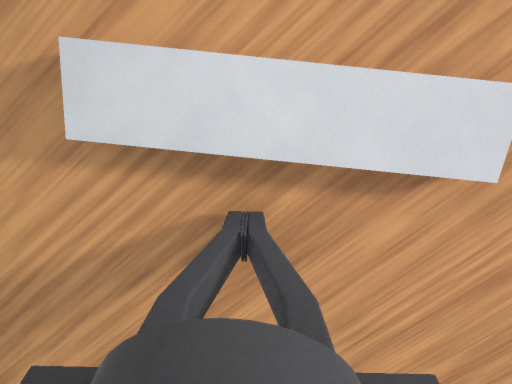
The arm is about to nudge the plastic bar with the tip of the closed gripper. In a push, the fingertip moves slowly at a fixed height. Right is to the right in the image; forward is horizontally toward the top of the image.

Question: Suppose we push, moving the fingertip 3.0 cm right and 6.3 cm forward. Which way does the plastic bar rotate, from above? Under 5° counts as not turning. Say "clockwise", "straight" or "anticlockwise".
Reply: anticlockwise
